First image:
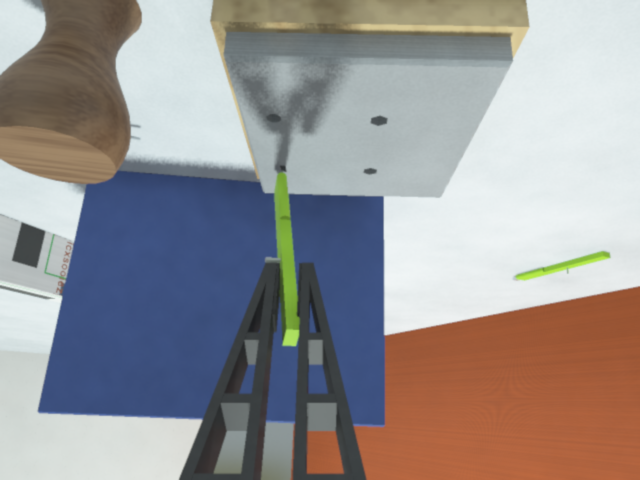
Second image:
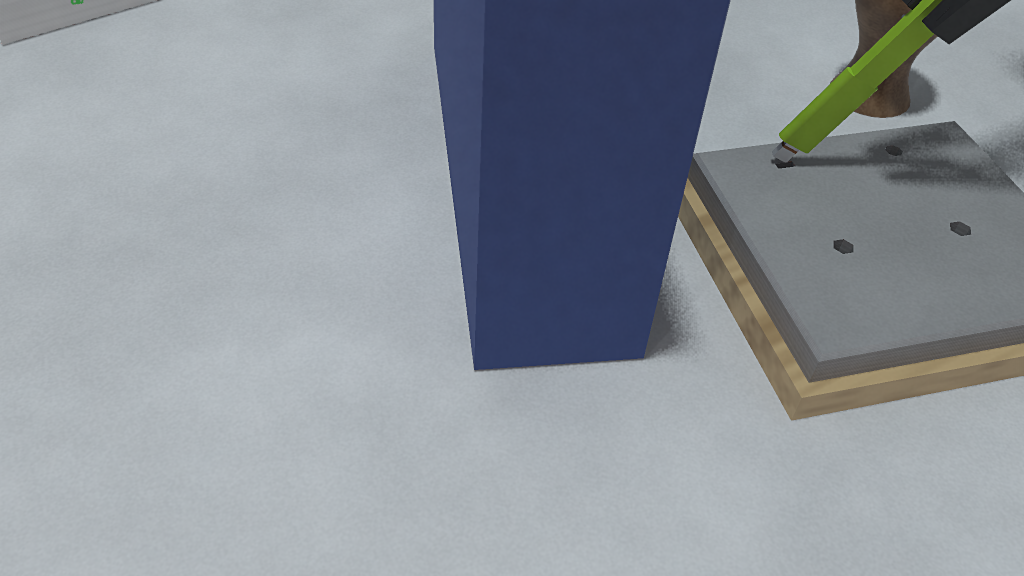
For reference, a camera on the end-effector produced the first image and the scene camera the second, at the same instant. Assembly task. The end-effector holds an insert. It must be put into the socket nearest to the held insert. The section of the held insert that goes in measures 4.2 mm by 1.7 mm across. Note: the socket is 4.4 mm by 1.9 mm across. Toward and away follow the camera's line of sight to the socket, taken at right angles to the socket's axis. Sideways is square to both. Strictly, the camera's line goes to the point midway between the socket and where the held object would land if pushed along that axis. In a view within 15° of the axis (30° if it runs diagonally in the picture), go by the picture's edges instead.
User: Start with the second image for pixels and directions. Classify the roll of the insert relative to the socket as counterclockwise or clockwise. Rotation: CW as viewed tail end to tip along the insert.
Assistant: clockwise

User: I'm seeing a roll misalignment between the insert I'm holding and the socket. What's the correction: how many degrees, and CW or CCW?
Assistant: 13° CCW

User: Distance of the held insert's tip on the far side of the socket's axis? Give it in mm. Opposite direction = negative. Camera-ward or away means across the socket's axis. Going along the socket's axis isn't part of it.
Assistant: 0.0

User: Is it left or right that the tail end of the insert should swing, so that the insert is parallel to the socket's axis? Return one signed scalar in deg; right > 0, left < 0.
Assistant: -27

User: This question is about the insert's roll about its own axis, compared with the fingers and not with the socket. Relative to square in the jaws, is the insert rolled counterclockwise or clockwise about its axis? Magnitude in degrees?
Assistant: clockwise, 11 degrees

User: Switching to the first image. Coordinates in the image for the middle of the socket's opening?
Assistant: [283, 169]

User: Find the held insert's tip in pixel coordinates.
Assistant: [279, 175]

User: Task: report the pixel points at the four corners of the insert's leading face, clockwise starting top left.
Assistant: [278, 169], [283, 170], [281, 180], [276, 180]

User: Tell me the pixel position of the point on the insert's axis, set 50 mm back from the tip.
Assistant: [287, 287]

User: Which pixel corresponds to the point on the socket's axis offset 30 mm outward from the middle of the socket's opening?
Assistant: [277, 254]

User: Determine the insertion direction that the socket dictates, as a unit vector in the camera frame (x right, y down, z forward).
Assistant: [0.04, -0.94, 0.33]

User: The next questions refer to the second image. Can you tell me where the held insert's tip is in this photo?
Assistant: [778, 157]

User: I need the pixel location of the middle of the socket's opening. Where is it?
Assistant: [785, 164]

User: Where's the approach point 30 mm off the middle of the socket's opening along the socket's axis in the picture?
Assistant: [821, 56]

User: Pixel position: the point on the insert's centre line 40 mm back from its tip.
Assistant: [911, 32]

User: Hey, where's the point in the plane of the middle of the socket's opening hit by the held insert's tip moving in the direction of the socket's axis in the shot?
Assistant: [777, 162]

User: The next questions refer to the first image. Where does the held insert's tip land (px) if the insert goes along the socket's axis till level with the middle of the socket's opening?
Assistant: [280, 171]
